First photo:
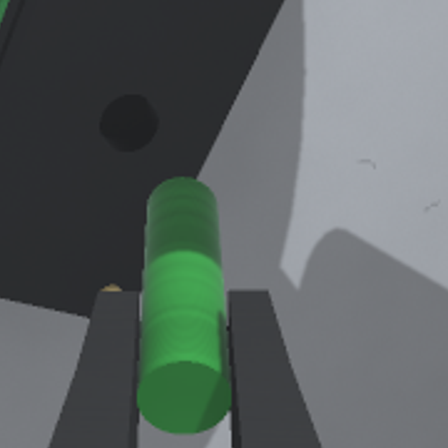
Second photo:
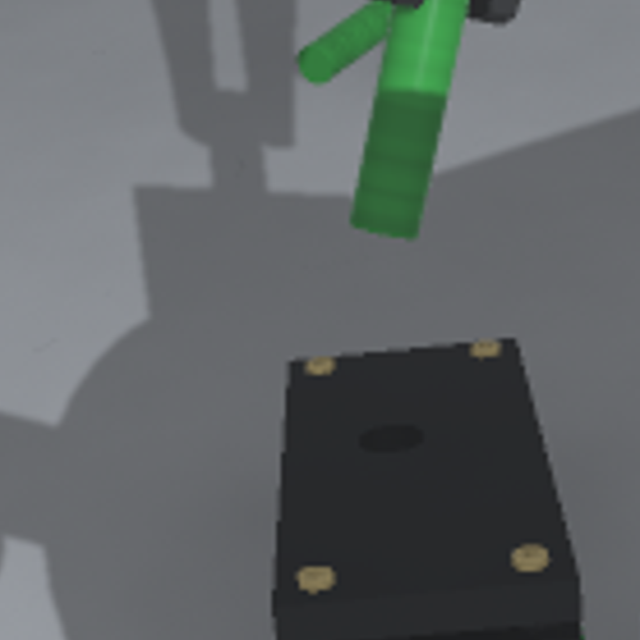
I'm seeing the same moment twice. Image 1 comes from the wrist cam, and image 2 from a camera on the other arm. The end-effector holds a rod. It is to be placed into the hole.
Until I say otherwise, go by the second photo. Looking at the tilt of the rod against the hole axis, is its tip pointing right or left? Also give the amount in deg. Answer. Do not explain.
Left, 17.4°

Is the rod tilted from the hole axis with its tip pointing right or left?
Left

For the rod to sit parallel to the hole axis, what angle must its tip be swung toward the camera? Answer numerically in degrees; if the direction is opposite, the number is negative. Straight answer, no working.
-8.9

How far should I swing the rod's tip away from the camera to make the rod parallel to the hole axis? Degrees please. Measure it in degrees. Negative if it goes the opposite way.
8.9

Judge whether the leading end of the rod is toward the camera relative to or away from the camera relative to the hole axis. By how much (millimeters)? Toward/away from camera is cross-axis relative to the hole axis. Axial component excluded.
Away, 0.7 mm
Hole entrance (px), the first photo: (129, 123)
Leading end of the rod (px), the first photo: (182, 209)
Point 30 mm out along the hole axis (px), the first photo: (191, 204)
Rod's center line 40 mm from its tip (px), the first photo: (184, 388)
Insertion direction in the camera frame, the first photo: [-0.35, -0.54, 0.77]
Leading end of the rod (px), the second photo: (383, 230)
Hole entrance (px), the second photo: (391, 438)
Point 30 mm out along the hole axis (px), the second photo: (371, 242)
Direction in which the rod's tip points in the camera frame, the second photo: [-0.19, 0.93, 0.31]
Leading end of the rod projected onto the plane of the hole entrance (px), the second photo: (403, 435)
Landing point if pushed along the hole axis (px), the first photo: (118, 124)
